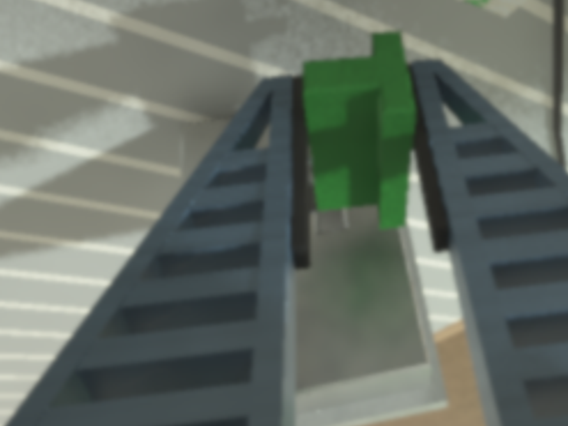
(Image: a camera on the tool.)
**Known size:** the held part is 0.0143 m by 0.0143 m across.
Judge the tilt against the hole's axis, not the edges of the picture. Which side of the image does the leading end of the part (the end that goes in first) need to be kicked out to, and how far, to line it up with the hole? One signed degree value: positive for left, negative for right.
-3°
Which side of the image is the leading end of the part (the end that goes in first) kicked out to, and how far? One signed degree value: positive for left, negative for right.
3°
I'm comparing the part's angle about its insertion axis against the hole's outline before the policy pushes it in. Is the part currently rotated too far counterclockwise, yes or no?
No.
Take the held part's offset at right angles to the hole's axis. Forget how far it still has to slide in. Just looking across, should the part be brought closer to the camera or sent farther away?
farther away
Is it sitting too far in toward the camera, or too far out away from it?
Too far in toward the camera
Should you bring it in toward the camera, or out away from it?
Out away from it
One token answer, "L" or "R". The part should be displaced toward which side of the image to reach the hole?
L
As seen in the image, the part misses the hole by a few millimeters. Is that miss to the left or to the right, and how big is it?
To the right, 10.3 mm
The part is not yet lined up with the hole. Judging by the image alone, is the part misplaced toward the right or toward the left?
Toward the right
